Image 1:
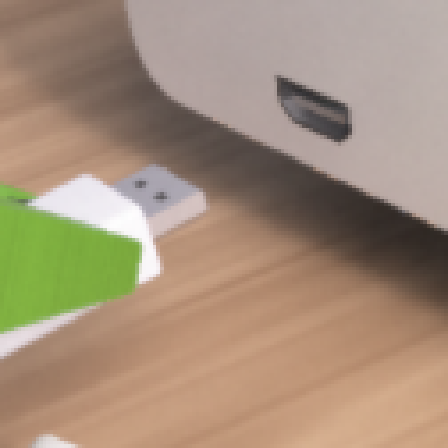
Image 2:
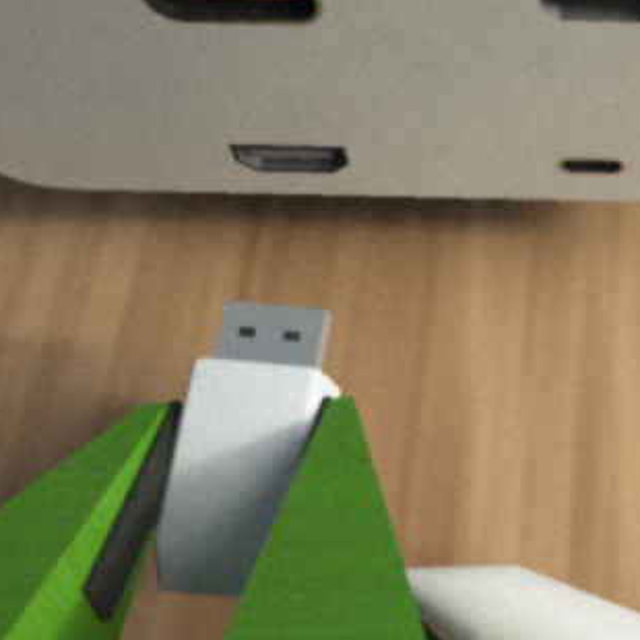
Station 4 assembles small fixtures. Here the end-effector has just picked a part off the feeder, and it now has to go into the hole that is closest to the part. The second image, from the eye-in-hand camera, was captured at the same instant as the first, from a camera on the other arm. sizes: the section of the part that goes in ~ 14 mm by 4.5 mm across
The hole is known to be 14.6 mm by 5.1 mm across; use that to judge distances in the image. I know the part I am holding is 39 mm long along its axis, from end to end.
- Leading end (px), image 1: [183, 191]
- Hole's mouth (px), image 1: [314, 111]
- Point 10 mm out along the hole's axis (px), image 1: [255, 135]
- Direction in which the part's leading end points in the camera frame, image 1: [0.86, -0.39, 0.34]
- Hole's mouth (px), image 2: [291, 159]
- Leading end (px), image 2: [281, 309]
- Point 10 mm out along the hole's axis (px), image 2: [284, 219]
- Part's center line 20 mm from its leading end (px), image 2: [252, 452]
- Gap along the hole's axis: 22 mm
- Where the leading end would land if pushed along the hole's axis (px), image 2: [298, 173]
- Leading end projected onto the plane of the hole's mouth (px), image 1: [317, 135]
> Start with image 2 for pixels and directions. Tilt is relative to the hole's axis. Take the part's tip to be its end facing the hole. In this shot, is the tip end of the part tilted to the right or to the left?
It's tilted to the right.
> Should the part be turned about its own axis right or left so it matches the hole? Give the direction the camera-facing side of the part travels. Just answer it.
Right
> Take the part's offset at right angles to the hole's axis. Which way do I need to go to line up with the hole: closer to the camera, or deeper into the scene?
Closer to the camera.
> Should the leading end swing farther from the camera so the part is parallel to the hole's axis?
Yes
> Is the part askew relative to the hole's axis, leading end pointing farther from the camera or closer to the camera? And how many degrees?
10° closer
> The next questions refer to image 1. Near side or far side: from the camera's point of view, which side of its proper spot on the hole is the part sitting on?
Far side
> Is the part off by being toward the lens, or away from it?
Away from the lens, 2 mm.
